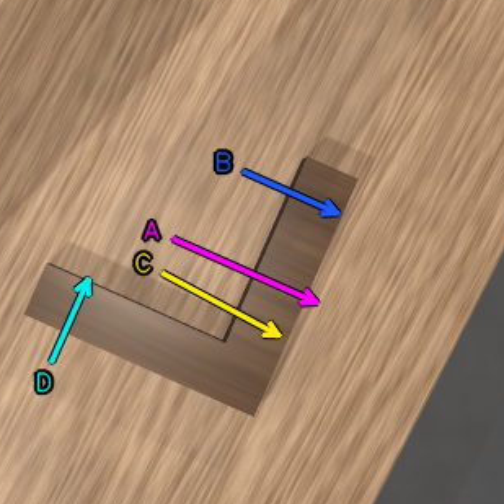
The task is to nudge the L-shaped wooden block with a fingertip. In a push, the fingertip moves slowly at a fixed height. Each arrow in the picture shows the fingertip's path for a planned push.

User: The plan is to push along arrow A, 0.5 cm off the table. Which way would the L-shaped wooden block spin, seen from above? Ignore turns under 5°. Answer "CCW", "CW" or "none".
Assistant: CW
